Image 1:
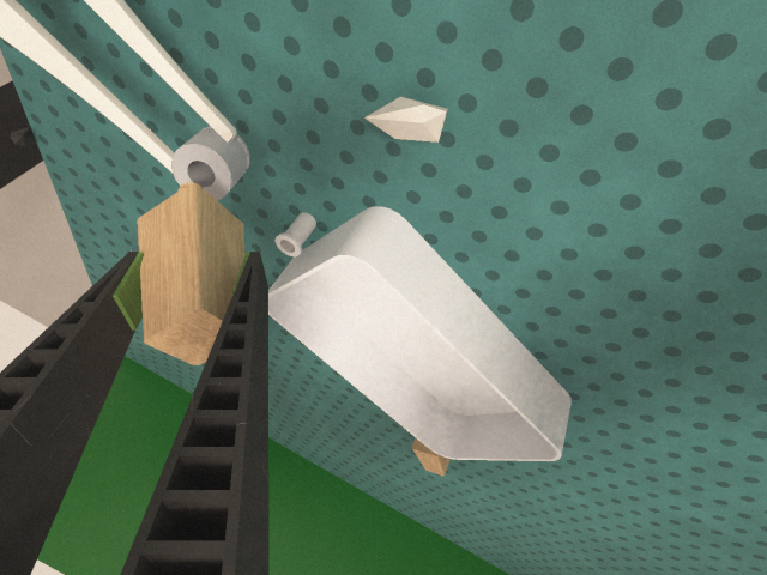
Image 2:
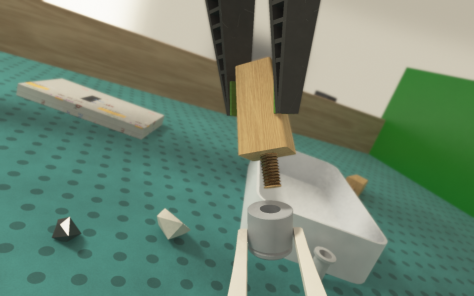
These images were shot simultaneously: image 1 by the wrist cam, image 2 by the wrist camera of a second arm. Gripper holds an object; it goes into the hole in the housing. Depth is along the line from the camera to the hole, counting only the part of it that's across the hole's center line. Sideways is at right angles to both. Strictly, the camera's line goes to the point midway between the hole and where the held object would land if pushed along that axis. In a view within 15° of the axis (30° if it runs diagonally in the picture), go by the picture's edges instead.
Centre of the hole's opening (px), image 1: x=201, y=174
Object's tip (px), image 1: x=191, y=192
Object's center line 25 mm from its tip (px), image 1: x=193, y=237
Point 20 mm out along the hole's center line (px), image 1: x=178, y=196
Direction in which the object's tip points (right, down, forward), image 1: [-0.28, -0.75, 0.60]
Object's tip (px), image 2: x=272, y=187
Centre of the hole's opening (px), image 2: x=270, y=208
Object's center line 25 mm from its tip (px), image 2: x=266, y=141
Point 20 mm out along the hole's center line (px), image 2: x=270, y=172
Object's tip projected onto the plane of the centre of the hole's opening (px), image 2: x=272, y=207
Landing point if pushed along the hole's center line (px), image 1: x=203, y=180
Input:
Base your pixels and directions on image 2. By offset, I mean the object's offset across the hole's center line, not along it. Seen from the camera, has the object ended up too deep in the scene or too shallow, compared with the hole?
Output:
Too deep
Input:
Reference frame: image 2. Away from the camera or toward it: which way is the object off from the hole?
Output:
away
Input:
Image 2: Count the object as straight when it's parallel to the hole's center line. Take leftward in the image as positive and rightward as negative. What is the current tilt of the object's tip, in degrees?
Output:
-8°
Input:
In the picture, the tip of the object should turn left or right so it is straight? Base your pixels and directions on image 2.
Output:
left
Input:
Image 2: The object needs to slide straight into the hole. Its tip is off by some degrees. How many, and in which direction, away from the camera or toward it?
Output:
25 degrees, toward the camera.
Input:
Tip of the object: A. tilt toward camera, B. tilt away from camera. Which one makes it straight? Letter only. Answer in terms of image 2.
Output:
B
